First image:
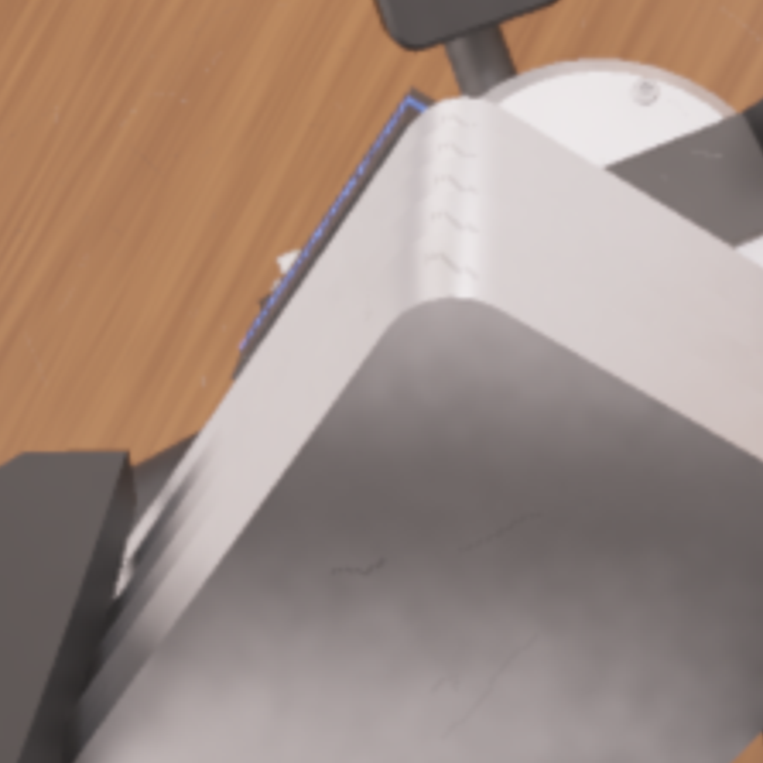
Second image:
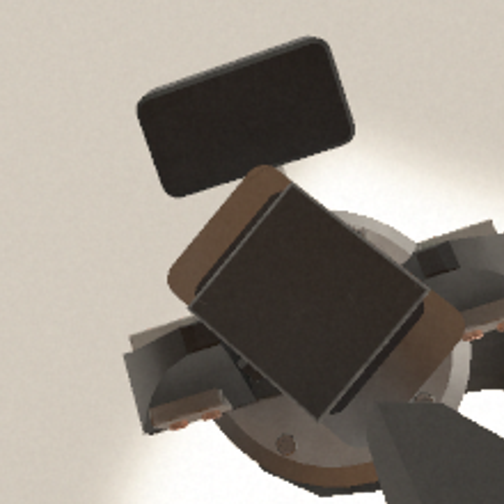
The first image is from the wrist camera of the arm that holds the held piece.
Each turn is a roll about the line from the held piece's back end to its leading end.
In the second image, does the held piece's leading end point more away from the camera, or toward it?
Toward

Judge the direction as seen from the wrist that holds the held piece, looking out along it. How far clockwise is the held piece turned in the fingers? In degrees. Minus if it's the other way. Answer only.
32

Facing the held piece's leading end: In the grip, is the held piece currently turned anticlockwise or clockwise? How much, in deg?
Anticlockwise, 32°
